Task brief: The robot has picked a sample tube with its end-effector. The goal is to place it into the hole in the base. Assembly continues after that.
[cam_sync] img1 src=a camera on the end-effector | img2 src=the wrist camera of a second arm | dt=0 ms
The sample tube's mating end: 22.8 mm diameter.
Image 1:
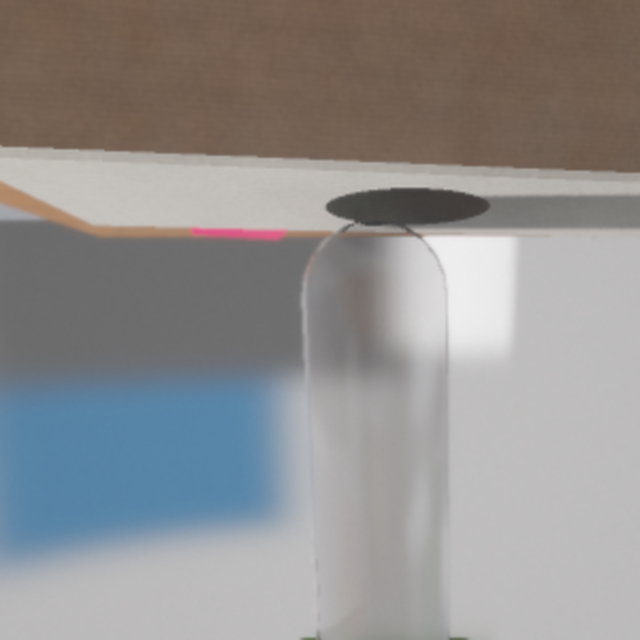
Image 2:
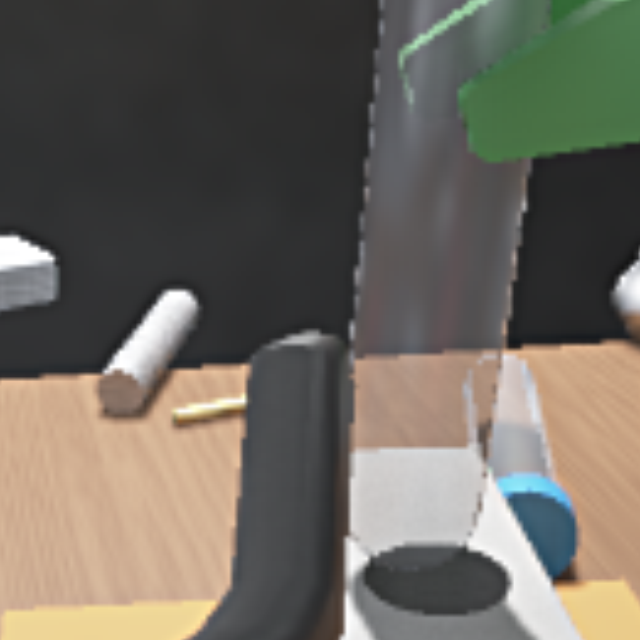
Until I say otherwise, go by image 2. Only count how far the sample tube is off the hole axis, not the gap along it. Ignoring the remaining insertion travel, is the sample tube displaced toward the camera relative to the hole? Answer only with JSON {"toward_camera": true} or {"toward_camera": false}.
{"toward_camera": false}
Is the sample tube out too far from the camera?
Yes
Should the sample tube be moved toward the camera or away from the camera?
toward the camera
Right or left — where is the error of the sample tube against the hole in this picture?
Left
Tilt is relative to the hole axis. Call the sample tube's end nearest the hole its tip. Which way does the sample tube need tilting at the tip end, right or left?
Right
